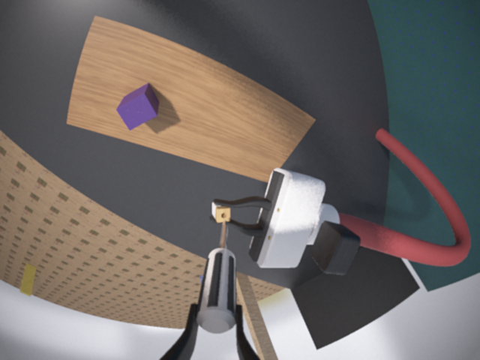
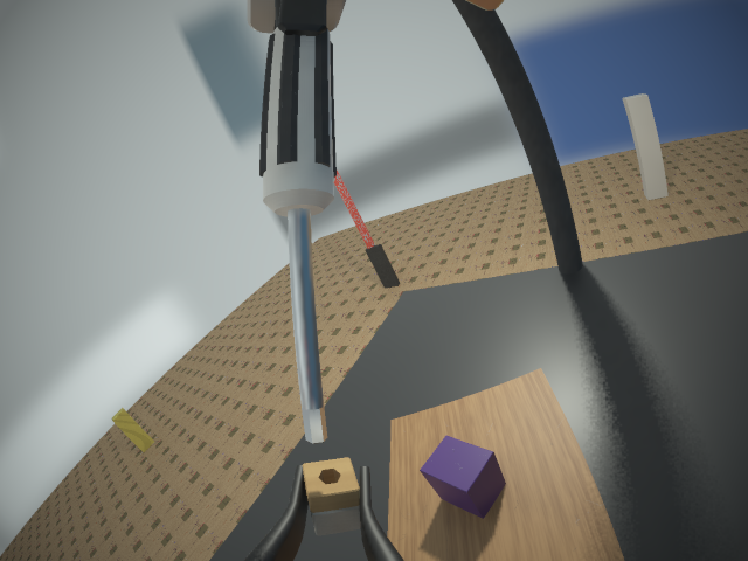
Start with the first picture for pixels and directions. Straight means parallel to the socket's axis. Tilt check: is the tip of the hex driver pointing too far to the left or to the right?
right

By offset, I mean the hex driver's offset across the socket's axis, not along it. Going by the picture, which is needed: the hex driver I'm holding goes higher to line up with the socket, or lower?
higher

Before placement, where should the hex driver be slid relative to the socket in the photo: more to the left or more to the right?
It should be slid more to the right.
